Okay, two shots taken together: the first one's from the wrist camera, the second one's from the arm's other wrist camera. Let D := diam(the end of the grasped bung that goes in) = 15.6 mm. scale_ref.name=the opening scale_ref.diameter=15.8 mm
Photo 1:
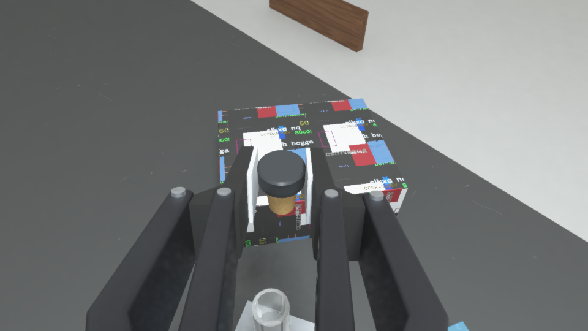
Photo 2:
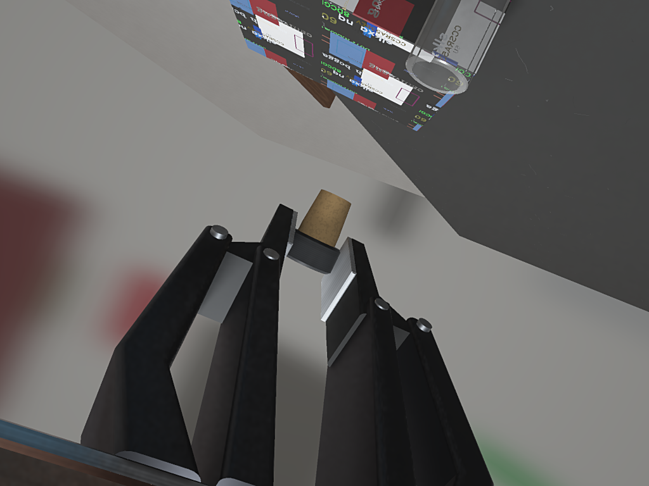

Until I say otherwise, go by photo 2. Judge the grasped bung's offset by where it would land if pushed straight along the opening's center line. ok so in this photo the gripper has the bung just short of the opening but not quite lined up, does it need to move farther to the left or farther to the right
farther to the right

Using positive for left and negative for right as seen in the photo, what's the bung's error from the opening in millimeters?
+12.7 mm

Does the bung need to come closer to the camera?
Yes.

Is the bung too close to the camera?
No.

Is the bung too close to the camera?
No.
